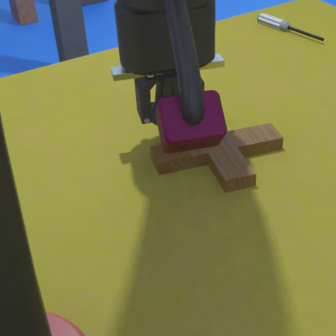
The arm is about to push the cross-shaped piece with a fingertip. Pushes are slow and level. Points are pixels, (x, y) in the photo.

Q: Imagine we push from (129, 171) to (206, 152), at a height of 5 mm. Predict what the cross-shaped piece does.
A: It slides along with almost no turn.
